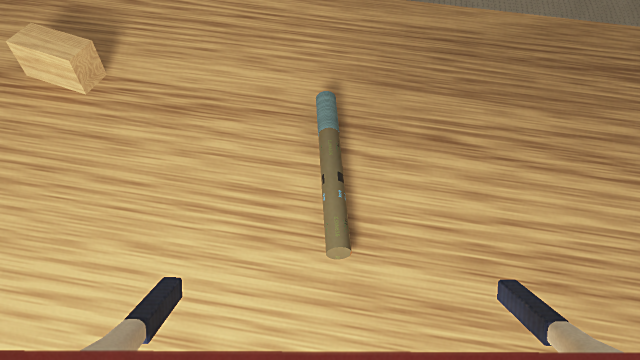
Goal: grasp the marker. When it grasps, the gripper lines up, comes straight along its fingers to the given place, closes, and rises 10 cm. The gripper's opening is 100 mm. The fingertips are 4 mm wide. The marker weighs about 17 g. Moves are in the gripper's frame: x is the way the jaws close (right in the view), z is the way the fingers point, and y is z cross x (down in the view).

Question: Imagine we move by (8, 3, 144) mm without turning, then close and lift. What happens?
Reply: The fingers miss it, and close on air.

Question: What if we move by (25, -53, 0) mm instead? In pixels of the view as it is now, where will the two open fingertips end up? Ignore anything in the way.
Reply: (262, 120) and (590, 124)

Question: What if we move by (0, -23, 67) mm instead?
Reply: (222, 184) and (441, 186)
